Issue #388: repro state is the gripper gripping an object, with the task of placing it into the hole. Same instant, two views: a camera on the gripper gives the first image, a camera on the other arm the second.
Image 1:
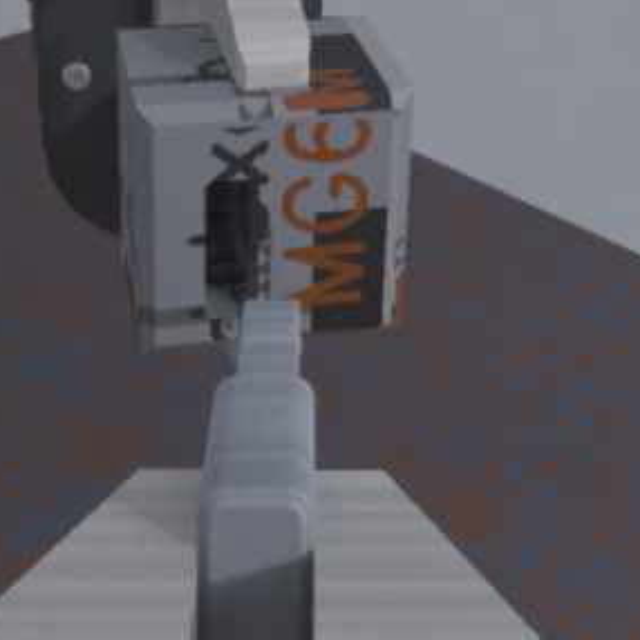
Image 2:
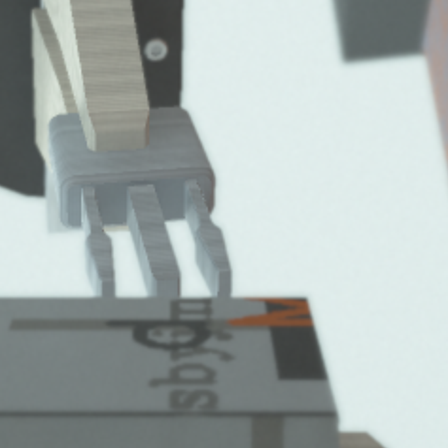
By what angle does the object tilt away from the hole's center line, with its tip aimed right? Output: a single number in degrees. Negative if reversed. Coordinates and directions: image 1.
9
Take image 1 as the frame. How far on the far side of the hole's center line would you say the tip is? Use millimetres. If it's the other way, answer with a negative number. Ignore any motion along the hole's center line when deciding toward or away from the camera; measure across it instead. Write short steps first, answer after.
Image 1: tip at (271, 373), hole at (231, 249)
Image 2: tip at (167, 295), hole at (162, 390)
Let g be the gap along the axis, d the offset away from image 1's camera, and s the offset to the right in image 1
s ≈ 0.1 mm
In image 1 it looks 13.4 mm out along the axis: 0.53 g + 0.85 d = 13.4
In image 2 it looks 0.3 mm across the axis (right is positive): 0.97 d - 0.24 s = 0.3
Solving: g = 24.7 mm, d = 0.3 mm
So: 0.3
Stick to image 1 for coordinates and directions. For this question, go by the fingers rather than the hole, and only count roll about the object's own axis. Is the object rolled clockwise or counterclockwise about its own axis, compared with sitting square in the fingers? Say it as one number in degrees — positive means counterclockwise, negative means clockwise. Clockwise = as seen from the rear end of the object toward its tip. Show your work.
Across its tip, its midline runs from (244, 373) to (299, 373)
Square in the fingers, that would run from (244, 373) to (299, 373)
So it's rolled about 0°
So: 0
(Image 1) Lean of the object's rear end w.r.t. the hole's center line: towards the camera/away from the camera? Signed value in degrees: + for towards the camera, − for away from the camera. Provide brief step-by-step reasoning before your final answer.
Tip at (271, 373)
30 mm back along its center line: (261, 530)
If it were straight, that would be at (337, 579)
The difference has a component of 62.3 px towards the camera
At about 9.14 px/mm, that's 62.3 / 9.14 = 6.8 mm
Its rear end leans asin(6.8 / 30) = 13° that way, so its tip points away from the camera
So: 13
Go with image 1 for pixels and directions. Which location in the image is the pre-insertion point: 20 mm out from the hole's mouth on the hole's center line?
(261, 344)
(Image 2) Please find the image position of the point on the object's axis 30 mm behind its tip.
(132, 176)
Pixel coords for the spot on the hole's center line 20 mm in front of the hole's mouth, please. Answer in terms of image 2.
(164, 311)
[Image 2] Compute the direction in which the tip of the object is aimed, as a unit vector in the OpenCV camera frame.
[0.18, 0.40, -0.90]
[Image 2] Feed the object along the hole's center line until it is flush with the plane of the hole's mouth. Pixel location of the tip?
(165, 391)
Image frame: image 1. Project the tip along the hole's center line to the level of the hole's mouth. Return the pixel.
(232, 251)
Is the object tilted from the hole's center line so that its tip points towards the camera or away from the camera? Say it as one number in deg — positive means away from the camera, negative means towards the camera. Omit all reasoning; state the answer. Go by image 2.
12
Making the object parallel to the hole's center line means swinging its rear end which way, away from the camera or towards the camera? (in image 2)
away
